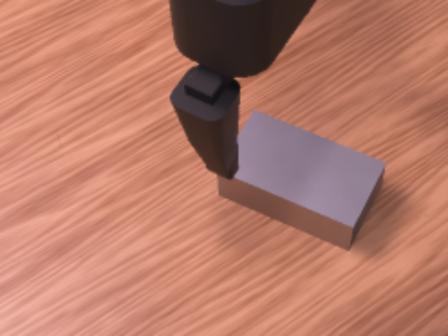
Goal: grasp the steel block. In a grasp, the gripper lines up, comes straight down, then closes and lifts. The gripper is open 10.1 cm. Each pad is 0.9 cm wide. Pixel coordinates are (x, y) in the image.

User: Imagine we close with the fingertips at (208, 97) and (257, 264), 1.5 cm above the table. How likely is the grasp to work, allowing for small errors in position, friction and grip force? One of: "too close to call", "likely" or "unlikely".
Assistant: unlikely
